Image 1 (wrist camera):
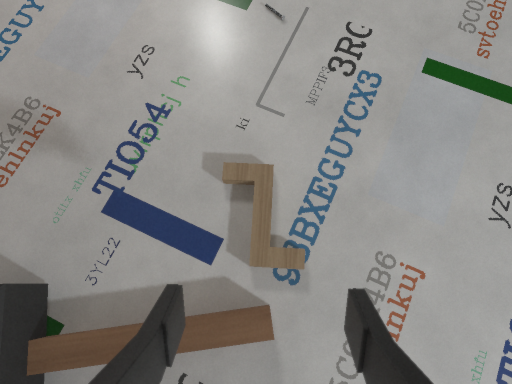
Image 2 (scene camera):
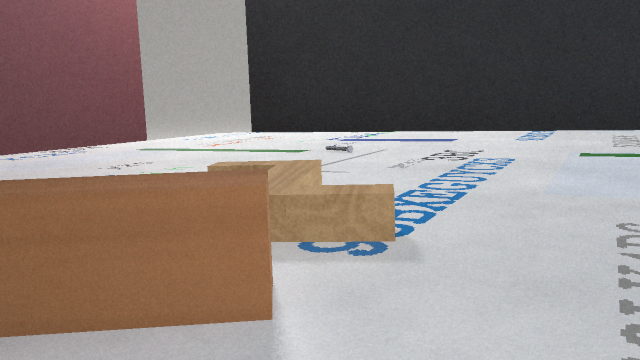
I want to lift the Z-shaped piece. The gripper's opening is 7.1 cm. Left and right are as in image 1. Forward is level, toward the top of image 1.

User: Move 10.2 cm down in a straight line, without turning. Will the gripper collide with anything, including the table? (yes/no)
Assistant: yes
